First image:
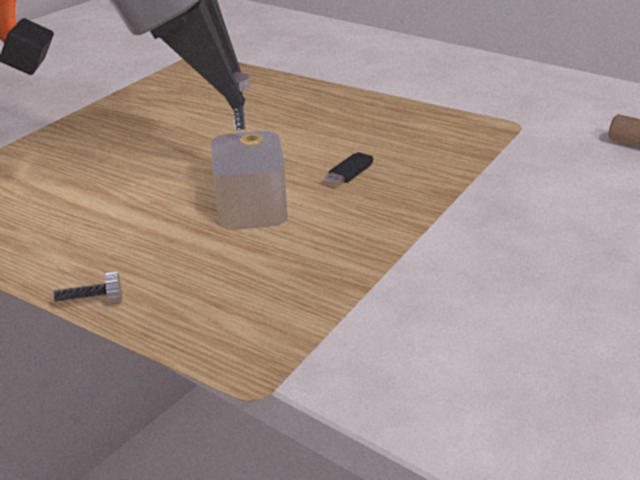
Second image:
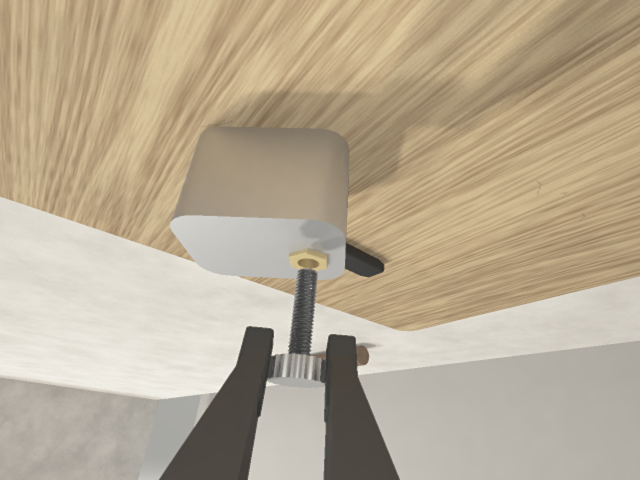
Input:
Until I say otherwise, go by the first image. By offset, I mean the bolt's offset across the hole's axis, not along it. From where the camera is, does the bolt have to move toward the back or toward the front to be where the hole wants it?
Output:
front

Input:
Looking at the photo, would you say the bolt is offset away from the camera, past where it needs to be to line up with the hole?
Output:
Yes

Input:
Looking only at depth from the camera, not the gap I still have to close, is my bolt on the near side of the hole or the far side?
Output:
It's on the far side.

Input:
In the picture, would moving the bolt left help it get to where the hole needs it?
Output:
No

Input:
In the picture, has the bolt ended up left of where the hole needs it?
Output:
Yes

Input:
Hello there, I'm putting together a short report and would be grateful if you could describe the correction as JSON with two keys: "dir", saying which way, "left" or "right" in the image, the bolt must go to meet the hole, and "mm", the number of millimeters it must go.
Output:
{"dir": "right", "mm": 7}
